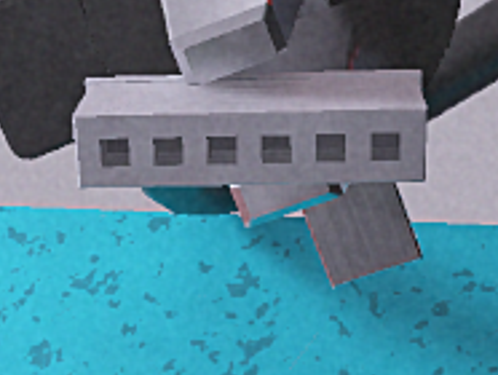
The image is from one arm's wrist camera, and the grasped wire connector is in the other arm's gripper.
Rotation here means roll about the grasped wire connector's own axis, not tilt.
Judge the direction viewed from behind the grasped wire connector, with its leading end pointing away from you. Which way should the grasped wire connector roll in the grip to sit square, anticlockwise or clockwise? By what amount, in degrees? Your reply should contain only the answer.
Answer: clockwise, 19°

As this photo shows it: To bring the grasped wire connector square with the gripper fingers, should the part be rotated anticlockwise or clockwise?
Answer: anticlockwise

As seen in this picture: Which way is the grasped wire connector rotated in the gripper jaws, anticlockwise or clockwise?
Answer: clockwise

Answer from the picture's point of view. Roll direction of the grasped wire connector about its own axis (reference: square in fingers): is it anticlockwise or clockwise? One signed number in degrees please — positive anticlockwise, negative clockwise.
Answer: -19
